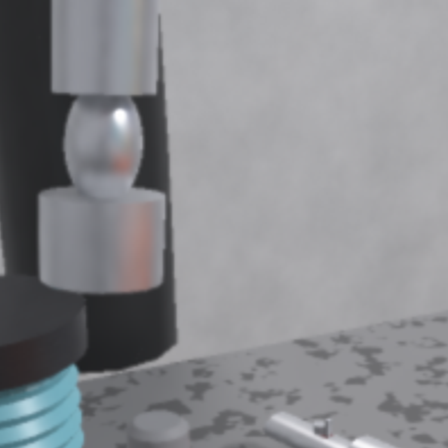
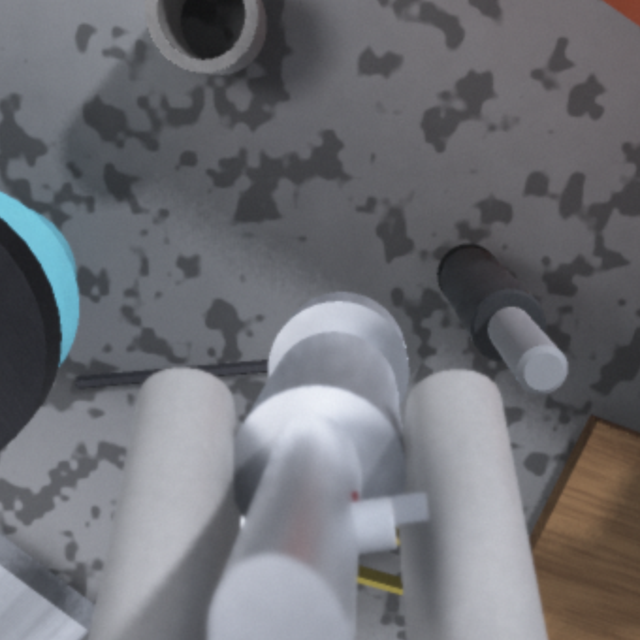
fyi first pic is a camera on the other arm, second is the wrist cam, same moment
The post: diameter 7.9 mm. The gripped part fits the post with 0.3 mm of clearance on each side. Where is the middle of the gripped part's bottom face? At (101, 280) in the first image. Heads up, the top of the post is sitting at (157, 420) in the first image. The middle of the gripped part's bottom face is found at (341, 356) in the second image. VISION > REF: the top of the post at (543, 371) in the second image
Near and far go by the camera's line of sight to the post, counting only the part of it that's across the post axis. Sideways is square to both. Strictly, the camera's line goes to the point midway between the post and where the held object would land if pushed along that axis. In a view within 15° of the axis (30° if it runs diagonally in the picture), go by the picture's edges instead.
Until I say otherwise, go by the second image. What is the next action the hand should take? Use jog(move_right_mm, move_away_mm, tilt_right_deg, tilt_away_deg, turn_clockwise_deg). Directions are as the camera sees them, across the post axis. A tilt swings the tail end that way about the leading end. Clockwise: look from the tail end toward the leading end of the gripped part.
jog(25.7, 17.8, 0, 7, 0)
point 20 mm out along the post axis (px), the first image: (150, 265)
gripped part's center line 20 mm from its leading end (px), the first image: (103, 140)
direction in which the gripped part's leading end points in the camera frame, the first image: [-0.02, 0.94, 0.35]
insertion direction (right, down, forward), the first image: [0.06, 0.90, 0.43]
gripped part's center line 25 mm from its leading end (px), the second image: (334, 392)
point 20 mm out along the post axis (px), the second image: (577, 415)
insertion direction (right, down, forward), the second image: [-0.02, -0.35, 0.94]
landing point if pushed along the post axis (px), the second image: (340, 340)
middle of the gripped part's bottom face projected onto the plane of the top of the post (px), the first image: (104, 336)
